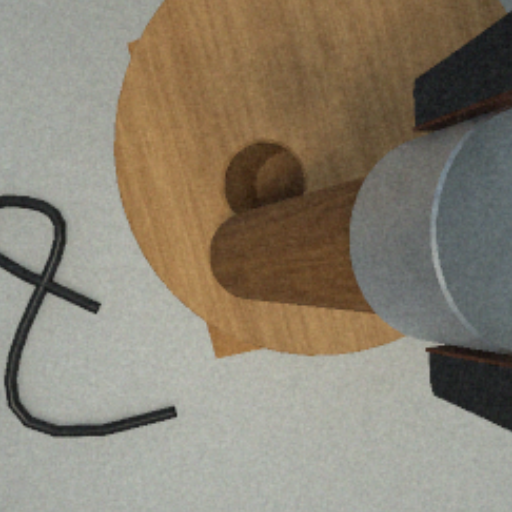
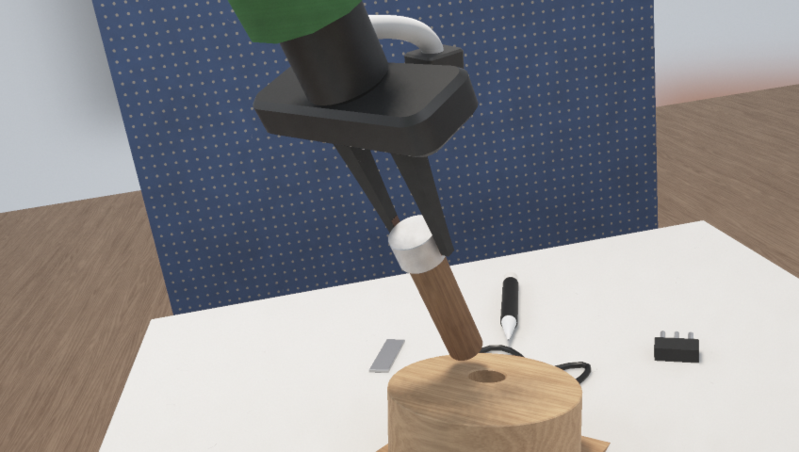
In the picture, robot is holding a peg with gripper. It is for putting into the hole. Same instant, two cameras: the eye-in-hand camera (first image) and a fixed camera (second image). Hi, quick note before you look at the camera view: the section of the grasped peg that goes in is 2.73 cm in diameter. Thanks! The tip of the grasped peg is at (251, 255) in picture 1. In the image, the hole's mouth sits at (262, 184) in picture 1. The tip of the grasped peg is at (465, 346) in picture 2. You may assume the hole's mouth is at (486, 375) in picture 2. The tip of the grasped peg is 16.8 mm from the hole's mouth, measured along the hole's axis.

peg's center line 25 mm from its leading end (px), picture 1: (281, 253)
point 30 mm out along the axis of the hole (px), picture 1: (239, 183)
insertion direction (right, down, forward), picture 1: [0.25, -0.18, 0.95]
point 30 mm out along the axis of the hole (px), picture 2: (487, 336)
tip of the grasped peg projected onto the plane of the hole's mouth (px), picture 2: (465, 367)
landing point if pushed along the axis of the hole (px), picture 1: (263, 251)
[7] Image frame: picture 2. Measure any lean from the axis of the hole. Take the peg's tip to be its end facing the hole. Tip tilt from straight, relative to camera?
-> 30° away from the camera.
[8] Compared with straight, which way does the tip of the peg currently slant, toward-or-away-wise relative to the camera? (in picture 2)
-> Away from the camera
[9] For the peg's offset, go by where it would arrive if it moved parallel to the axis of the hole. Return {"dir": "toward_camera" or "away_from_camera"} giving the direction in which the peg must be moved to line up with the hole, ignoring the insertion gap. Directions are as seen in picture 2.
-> {"dir": "toward_camera"}
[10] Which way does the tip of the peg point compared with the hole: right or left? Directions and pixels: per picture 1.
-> Left
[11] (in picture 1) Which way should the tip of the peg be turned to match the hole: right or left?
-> Right
